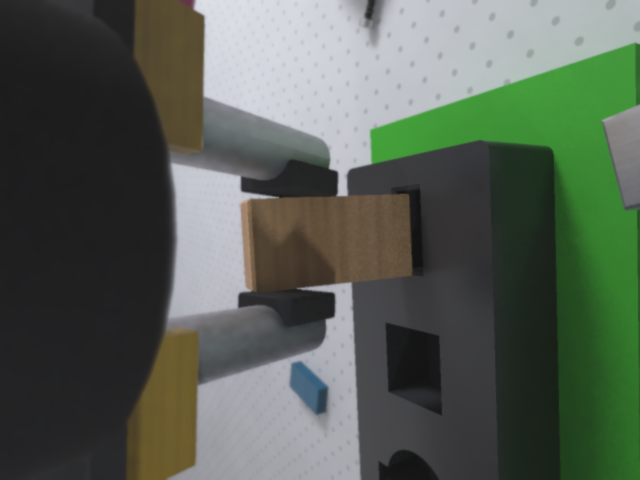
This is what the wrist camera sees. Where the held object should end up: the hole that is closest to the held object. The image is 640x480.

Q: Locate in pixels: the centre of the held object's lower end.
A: (403, 234)

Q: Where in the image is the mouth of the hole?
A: (406, 230)

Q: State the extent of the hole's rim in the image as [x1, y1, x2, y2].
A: [393, 188, 420, 272]

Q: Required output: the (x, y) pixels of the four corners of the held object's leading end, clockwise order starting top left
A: (395, 198), (409, 197), (412, 272), (398, 270)

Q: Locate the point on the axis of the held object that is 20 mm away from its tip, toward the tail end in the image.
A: (342, 239)

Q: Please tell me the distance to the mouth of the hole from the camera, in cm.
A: 13.4 cm

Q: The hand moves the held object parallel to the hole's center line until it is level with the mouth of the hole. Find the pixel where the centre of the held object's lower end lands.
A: (408, 234)

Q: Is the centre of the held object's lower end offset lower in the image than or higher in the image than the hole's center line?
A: lower

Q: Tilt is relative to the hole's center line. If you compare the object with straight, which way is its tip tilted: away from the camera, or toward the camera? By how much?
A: Toward the camera, 9 degrees

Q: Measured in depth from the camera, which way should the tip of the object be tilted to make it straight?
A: Away from the camera

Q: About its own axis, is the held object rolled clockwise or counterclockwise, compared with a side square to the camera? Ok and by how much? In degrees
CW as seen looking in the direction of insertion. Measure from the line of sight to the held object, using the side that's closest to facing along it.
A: 2° clockwise

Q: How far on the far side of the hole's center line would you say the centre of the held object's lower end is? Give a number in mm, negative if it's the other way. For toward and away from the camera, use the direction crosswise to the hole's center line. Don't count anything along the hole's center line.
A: -0.7

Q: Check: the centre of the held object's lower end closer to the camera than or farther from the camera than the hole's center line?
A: closer
